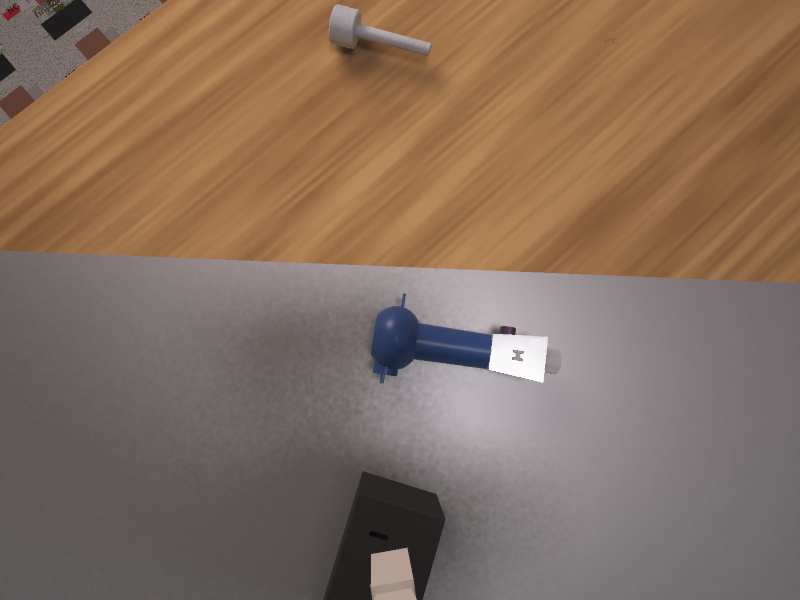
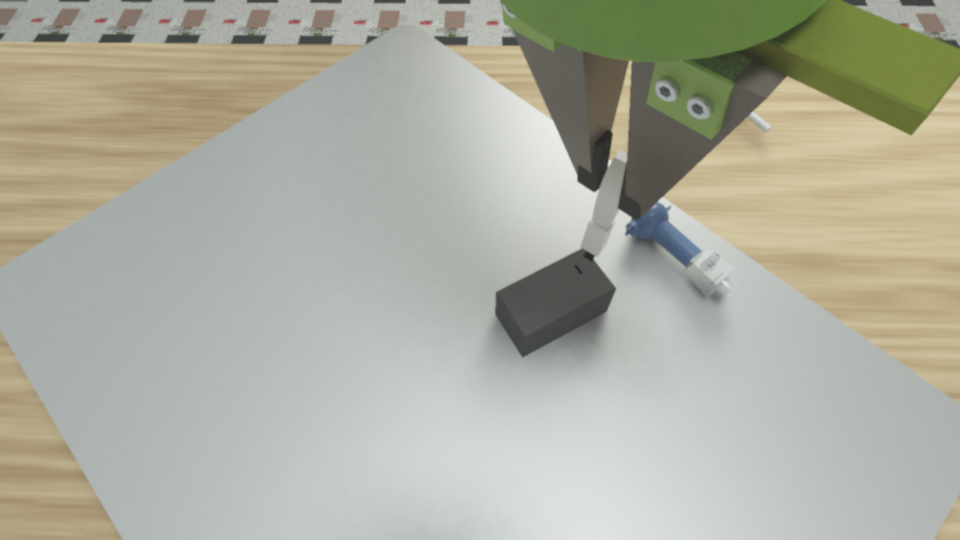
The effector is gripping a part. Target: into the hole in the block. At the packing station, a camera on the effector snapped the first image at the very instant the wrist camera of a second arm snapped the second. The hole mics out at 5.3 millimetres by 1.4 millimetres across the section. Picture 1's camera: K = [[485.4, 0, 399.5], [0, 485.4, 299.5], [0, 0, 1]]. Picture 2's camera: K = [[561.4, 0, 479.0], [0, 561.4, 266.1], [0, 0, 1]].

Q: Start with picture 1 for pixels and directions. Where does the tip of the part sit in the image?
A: [390, 551]

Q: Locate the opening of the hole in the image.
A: [379, 535]

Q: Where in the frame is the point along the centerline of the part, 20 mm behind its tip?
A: [393, 586]

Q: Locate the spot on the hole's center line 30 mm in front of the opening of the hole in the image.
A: [377, 590]

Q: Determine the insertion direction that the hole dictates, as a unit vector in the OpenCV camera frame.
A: [-0.03, 0.11, 0.99]

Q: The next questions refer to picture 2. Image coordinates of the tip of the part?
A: [588, 258]

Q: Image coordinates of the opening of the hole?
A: [578, 269]

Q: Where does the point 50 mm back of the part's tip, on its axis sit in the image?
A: [616, 183]

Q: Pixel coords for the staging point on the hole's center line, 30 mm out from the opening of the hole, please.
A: [588, 232]

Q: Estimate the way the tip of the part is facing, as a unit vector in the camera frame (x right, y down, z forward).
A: [-0.03, 0.52, 0.85]

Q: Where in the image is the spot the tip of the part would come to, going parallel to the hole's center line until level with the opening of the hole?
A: [584, 272]

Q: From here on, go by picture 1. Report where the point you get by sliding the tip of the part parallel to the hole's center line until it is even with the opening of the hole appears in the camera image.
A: [389, 533]

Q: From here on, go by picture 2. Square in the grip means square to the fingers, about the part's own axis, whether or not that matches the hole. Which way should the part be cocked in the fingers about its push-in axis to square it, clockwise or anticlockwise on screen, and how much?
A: clockwise, 9°

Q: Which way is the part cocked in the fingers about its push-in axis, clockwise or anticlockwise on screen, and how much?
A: anticlockwise, 9°

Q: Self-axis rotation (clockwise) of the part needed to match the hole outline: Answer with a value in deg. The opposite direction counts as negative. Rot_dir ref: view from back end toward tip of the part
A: 26

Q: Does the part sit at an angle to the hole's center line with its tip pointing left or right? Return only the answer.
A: Left

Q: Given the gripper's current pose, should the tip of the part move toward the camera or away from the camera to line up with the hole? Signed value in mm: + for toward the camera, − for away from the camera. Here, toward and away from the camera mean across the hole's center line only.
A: -1

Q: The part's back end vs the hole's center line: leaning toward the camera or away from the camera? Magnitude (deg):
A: Away, 2 degrees

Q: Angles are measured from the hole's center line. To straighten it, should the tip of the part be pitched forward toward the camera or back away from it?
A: The tip should be pitched back away from the camera.
